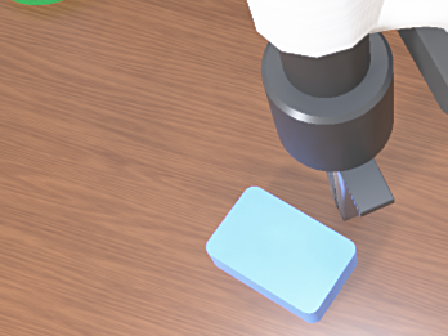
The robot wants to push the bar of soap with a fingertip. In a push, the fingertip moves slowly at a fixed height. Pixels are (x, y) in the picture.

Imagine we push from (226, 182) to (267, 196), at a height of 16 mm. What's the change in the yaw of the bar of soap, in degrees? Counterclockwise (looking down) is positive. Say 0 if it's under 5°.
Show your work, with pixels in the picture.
In the picture, it goes mostly right.
The center of mass is at (283, 254).
The push's line passes above the center of mass.
Pushing right, above the center of mass, turns it clockwise.
Answer: -18
